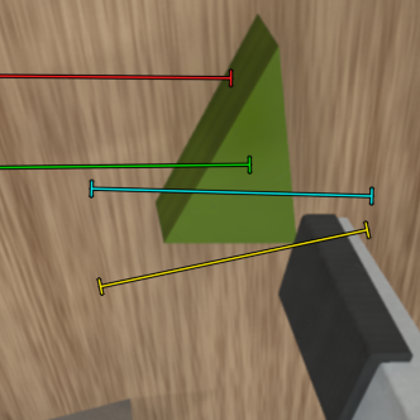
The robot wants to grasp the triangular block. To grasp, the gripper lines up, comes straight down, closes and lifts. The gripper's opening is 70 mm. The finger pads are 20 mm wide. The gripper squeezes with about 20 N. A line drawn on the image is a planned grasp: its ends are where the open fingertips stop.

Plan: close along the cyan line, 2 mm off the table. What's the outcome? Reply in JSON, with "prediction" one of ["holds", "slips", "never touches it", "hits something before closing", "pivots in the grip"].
{"prediction": "holds"}
